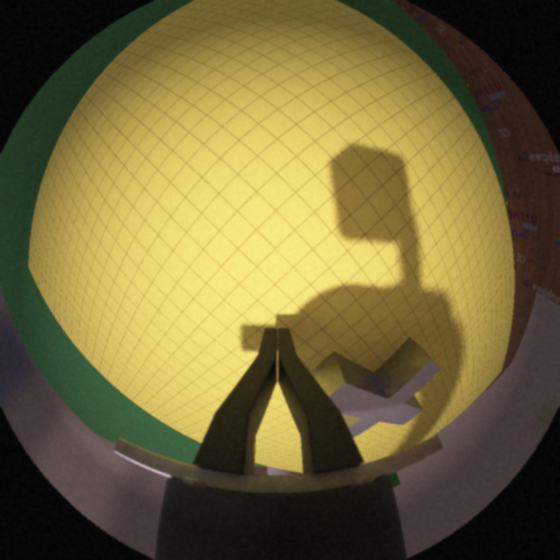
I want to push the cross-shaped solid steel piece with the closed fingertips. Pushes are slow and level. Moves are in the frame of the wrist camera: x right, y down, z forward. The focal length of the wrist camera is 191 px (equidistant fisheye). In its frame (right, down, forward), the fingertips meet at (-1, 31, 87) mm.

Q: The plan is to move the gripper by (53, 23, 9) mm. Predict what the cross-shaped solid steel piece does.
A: It slides, and turns clockwise by about 10° (seen from above).

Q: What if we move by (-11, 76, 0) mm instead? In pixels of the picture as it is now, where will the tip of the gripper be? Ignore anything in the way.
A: (261, 448)
